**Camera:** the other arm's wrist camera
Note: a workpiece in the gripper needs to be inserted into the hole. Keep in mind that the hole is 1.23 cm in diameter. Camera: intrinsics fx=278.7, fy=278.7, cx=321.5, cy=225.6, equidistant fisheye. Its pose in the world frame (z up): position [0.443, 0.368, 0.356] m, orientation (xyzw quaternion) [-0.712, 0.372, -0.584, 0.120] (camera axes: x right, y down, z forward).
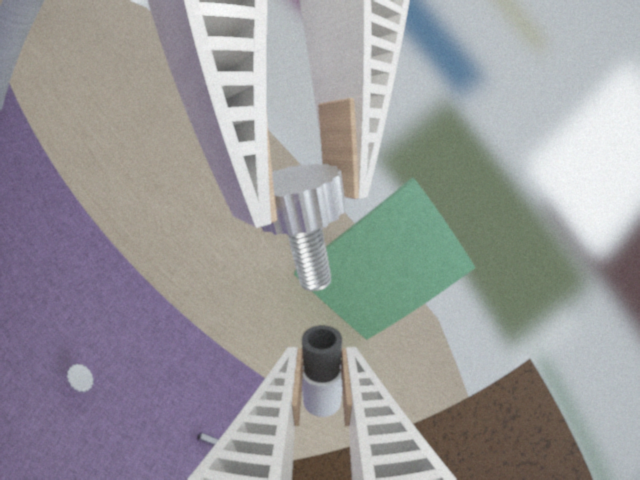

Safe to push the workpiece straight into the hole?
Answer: Not yet. Tilt the workpiece's rear end 9° right and 5° to the far side, pivoting on its tip. Move the workpiece 2.2 mm right and 2.8 mm to the near side. Then push it straight in.

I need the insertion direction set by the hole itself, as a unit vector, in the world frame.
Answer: [0.00, -0.74, -0.67]

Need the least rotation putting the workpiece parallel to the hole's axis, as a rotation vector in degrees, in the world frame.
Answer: [9, 4, -4]

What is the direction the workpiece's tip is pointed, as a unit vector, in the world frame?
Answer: [0.09, -0.83, -0.55]

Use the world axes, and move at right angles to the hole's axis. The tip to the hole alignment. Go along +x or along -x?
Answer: -x

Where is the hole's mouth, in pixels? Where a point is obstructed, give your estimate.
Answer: [321, 338]

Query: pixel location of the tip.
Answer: [315, 281]

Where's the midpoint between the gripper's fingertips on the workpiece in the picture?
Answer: [304, 205]

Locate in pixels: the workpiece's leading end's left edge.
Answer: [300, 283]

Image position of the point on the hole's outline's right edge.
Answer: [336, 338]

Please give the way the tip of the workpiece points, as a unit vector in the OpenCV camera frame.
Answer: [0.16, 0.87, 0.46]

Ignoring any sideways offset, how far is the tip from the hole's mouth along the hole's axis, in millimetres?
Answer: 27.9 mm

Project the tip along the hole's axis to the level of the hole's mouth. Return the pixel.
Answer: [316, 334]

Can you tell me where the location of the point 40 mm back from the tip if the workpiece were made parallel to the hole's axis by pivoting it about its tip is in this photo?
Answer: [314, 174]
